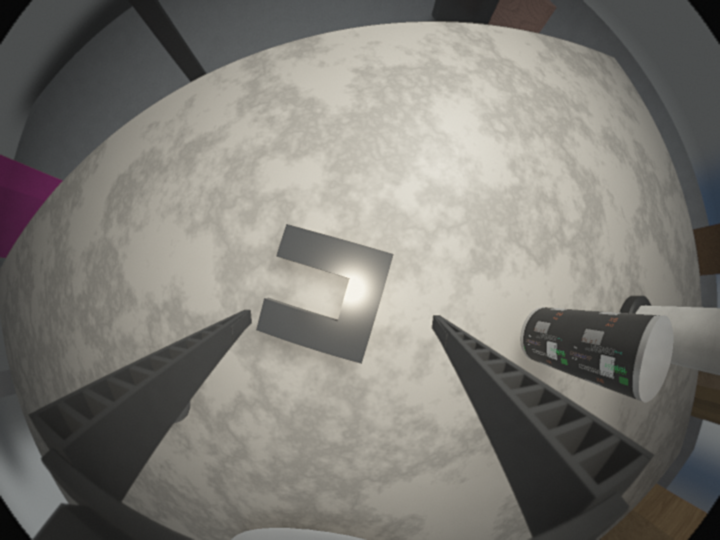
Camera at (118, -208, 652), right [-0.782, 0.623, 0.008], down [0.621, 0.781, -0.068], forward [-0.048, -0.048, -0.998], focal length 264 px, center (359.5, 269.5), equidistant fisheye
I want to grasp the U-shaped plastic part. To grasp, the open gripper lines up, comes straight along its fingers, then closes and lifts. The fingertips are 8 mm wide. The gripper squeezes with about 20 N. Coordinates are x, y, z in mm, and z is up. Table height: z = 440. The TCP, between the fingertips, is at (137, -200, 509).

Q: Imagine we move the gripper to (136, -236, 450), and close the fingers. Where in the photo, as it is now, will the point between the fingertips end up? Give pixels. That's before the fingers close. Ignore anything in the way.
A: (316, 273)

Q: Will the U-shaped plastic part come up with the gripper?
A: No

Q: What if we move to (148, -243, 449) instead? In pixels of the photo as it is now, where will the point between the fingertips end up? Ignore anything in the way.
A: (299, 276)
